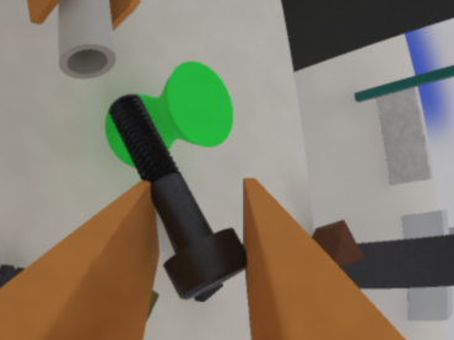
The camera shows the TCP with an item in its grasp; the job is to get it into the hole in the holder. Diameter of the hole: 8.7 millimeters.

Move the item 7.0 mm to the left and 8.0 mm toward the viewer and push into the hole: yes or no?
No. Tilt the item's rear end 15 deg to the left and 4 deg away from the viewer, pivoting on its tip. Then make that move, and push it straight in.
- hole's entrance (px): (87, 62)
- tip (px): (124, 104)
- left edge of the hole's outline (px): (67, 65)
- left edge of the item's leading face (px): (108, 110)
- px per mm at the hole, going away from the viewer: 2.8
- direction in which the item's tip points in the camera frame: [-0.47, -0.83, 0.29]
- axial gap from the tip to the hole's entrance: 7.0 mm
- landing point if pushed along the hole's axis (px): (121, 79)
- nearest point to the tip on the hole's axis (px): (89, 89)
